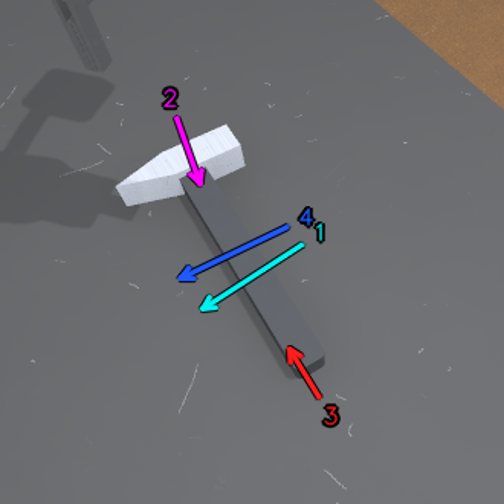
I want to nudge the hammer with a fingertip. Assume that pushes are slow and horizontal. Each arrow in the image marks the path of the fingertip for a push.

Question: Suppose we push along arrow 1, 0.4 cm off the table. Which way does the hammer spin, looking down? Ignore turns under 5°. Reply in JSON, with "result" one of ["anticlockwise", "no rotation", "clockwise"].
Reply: {"result": "clockwise"}

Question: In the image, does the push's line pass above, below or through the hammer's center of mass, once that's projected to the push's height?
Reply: Below it

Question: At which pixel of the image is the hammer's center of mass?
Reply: (197, 175)

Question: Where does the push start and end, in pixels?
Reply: From (302, 244) to (202, 308)
